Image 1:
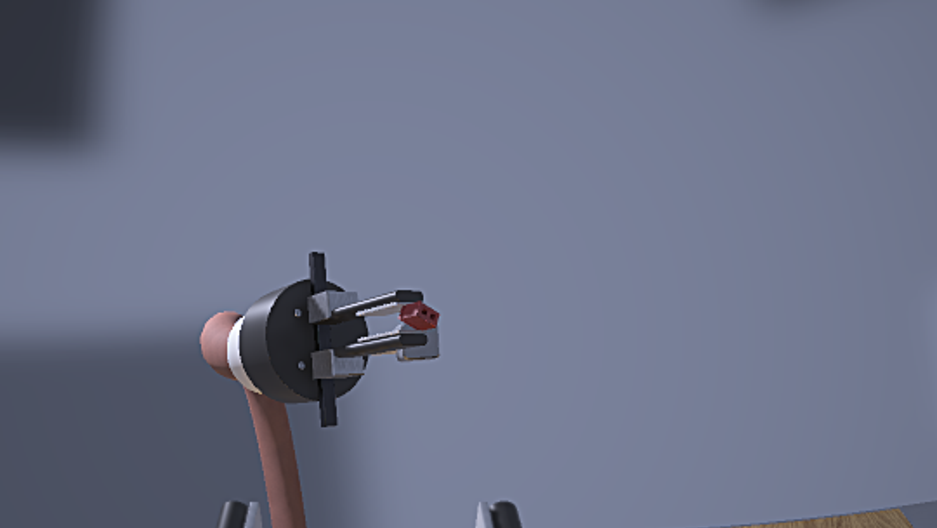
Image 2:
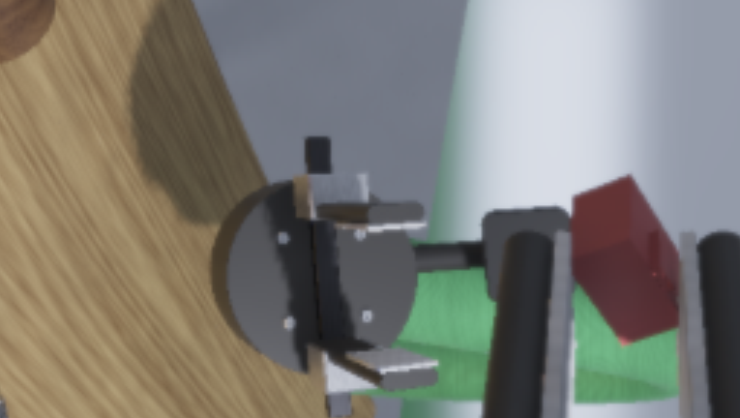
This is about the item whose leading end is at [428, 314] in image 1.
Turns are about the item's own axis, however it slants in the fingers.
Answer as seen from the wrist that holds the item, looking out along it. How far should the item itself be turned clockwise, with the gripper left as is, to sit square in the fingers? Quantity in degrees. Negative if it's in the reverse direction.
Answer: 26
